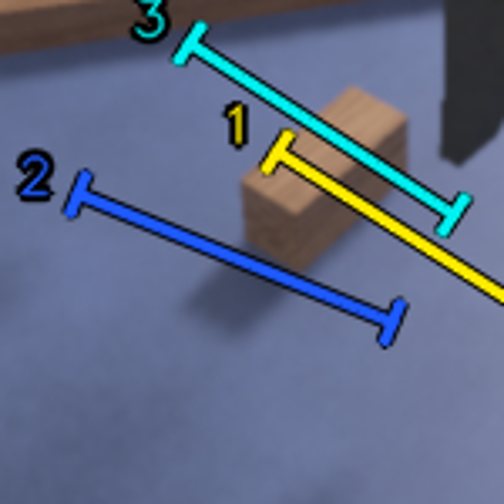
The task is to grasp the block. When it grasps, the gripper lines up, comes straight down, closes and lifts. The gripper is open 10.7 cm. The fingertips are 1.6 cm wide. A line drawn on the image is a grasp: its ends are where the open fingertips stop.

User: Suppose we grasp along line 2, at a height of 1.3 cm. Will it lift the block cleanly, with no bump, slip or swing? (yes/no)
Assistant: no
